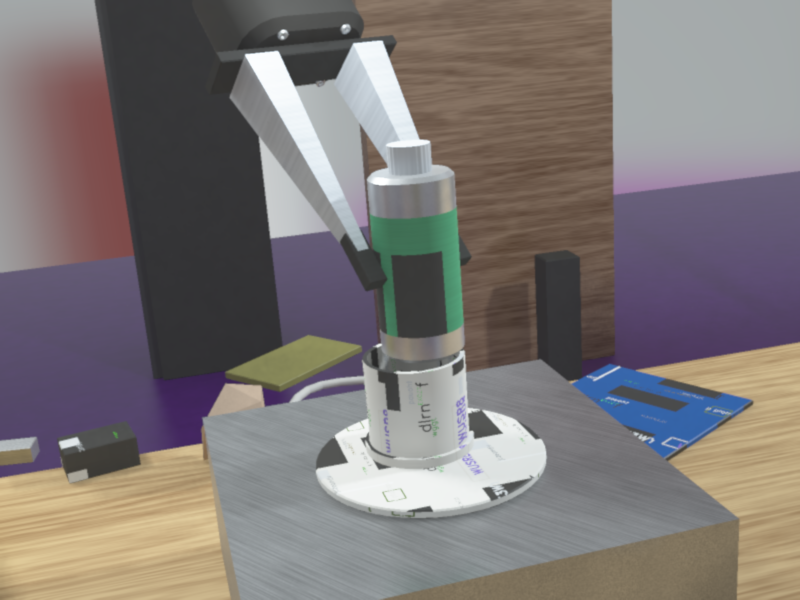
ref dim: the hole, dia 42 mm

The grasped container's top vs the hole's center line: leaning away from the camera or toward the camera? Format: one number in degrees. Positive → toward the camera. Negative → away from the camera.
0

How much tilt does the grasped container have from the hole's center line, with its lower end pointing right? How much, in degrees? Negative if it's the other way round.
0
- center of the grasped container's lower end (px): (423, 349)
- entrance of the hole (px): (413, 354)
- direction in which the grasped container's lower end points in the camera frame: [0.08, 0.95, 0.29]
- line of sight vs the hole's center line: 70°
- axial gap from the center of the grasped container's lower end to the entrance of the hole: 0.1 cm
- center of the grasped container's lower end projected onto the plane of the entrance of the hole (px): (423, 352)
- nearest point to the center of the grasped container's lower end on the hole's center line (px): (413, 351)
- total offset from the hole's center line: 0.5 cm
